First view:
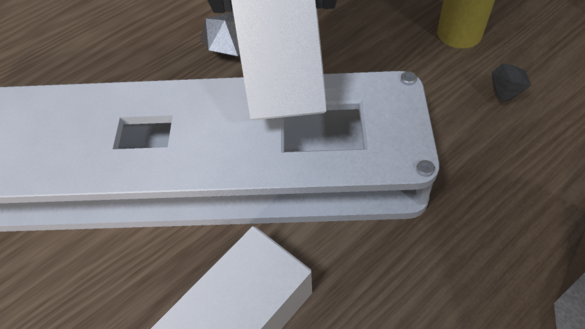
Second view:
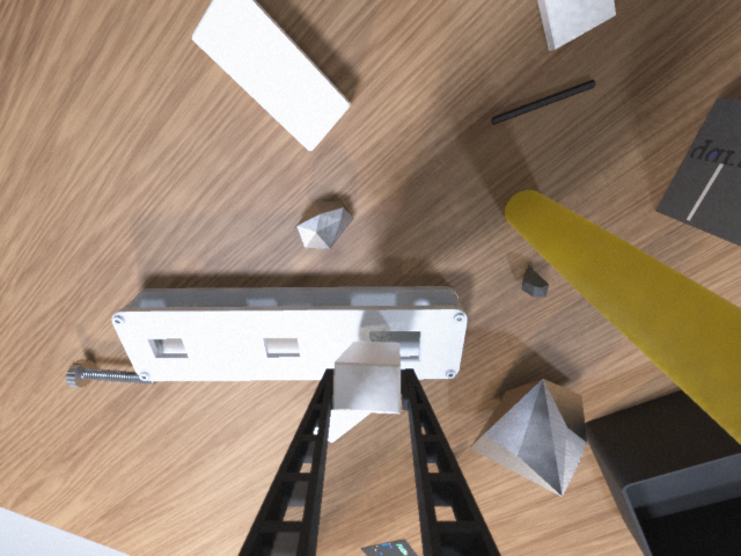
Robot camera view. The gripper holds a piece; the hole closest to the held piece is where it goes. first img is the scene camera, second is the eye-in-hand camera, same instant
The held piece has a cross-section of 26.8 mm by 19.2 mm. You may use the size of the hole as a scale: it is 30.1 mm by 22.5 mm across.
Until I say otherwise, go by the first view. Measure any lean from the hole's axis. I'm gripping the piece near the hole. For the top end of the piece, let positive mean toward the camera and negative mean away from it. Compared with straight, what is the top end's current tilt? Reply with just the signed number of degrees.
-32
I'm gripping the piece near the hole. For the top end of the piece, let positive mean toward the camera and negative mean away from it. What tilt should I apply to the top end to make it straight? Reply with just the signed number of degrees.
32
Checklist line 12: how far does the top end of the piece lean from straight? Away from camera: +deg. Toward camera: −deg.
32°
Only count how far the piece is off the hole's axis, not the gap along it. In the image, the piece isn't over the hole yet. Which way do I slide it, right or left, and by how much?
Right, 12 mm
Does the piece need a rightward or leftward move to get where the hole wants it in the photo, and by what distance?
Rightward, 12 mm
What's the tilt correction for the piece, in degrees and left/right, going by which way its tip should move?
4° left
